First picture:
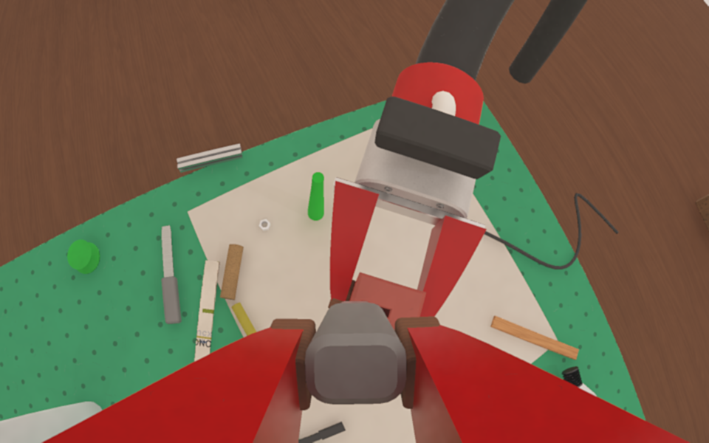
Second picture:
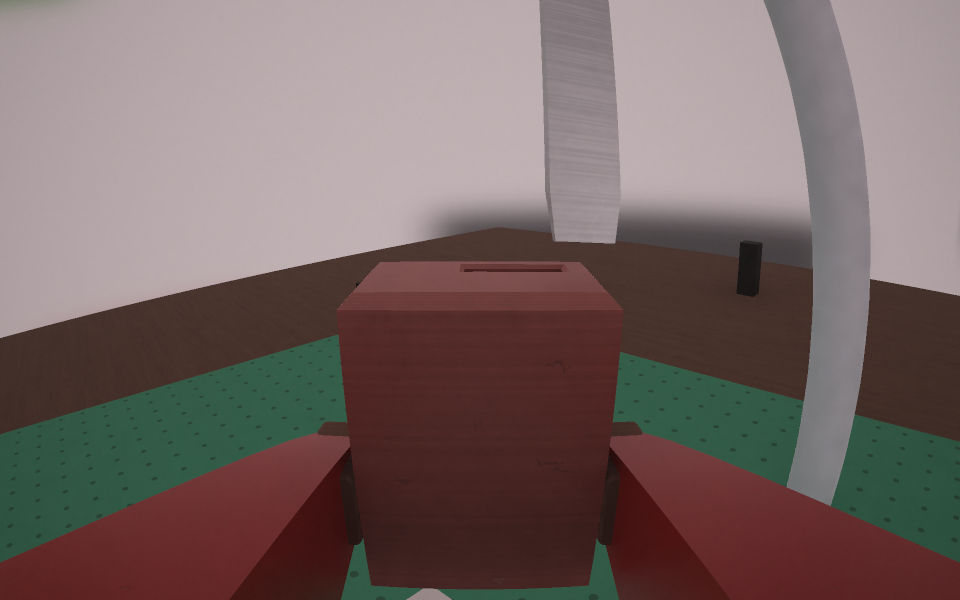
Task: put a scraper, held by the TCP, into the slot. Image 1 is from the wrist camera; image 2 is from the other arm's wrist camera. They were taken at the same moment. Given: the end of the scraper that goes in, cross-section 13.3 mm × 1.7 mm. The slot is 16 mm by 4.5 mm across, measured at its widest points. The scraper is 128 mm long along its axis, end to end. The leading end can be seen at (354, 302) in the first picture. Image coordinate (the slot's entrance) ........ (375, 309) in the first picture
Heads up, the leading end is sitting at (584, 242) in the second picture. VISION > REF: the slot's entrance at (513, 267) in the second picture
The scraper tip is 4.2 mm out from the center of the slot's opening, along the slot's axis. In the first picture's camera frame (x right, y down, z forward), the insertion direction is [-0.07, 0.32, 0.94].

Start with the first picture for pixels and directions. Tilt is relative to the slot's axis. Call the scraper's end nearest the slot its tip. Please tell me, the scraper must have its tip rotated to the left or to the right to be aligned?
To the left.

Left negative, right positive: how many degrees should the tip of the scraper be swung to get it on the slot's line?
-4°

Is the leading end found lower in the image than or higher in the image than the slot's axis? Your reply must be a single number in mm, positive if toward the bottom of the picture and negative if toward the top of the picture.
-3

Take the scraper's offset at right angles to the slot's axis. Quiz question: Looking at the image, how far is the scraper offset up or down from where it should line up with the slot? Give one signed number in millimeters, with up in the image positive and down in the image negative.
+3 mm

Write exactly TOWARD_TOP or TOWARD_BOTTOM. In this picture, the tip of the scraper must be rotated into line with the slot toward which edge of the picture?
TOWARD_BOTTOM

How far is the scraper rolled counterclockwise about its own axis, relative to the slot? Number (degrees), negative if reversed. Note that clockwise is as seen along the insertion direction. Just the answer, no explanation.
18

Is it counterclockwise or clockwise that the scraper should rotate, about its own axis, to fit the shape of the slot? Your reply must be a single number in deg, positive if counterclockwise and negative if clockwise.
-18

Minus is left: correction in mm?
11 mm

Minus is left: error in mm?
-11 mm
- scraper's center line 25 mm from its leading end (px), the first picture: (355, 308)
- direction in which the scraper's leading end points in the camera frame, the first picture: [0.00, 0.10, 1.00]
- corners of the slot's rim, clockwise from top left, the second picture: (464, 264), (561, 265), (565, 271), (463, 270)
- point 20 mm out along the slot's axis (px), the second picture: (515, 142)
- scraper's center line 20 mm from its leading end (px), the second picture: (581, 123)
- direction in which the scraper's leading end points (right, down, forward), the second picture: [0.00, 1.00, 0.03]
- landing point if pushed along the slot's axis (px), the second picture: (583, 268)
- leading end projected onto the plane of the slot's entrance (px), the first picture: (354, 303)
